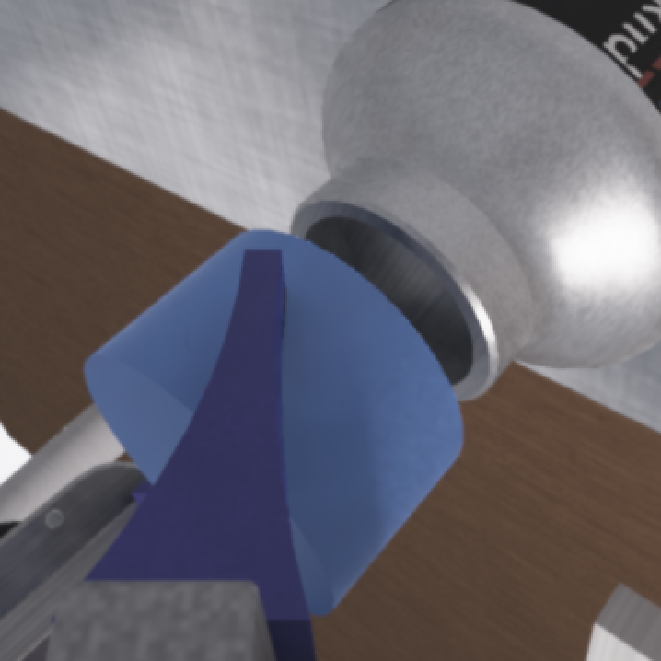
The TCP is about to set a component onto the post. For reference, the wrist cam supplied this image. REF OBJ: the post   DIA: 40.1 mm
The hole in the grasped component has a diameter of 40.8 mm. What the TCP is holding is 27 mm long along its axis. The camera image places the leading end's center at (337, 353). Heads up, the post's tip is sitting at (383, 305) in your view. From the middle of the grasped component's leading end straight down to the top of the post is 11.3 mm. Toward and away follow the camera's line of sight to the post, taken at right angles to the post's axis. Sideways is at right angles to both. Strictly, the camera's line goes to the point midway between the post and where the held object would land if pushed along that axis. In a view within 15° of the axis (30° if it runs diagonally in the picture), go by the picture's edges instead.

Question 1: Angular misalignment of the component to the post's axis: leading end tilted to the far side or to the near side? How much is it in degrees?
0.2° to the near side
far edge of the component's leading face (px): (297, 393)
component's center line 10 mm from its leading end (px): (291, 400)
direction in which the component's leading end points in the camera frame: [0.63, -0.58, 0.51]
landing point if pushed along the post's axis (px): (385, 305)
